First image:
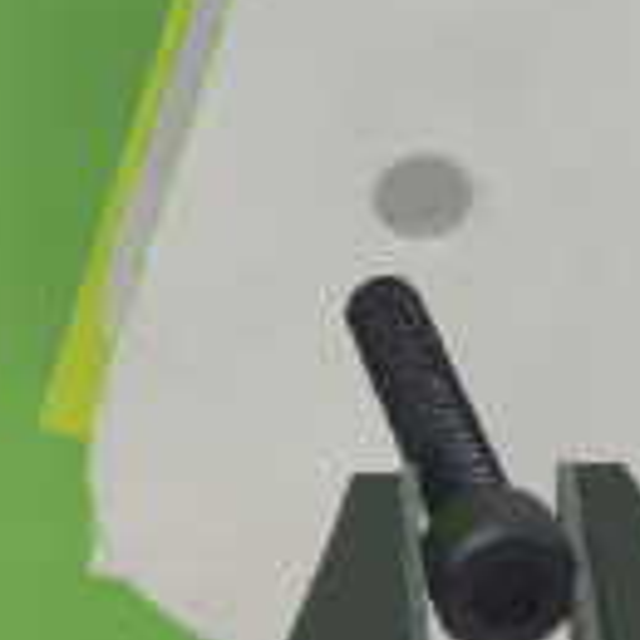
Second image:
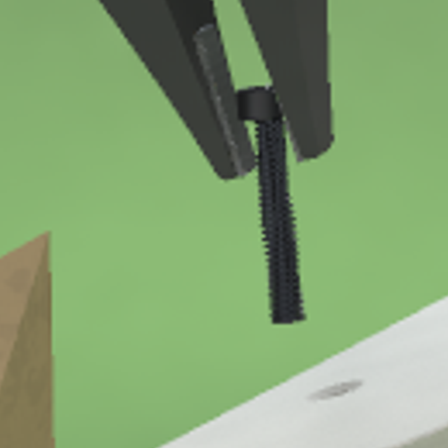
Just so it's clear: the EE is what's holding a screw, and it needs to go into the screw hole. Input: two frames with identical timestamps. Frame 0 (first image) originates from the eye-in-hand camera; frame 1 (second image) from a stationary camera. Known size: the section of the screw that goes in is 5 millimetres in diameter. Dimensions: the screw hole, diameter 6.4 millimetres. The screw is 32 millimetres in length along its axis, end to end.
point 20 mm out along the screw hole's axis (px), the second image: [292, 251]
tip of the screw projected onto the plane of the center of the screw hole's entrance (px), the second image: [311, 397]
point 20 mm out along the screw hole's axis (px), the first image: [443, 382]
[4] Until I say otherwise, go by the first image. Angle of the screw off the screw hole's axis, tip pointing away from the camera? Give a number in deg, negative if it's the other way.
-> 5
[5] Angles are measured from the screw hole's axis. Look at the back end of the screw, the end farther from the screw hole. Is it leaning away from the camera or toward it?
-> Toward it
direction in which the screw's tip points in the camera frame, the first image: [-0.14, -0.30, 0.94]
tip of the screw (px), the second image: [288, 321]
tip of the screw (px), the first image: [383, 308]
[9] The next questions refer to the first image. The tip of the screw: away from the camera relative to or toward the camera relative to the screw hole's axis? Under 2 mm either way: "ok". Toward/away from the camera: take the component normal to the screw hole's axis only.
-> ok
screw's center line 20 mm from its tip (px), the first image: [455, 473]
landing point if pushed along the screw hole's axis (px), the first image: [375, 217]
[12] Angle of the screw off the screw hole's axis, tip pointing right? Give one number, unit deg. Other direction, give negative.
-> -9
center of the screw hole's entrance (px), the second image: [334, 390]
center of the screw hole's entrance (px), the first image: [423, 206]
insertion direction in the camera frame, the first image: [0.01, -0.41, 0.91]
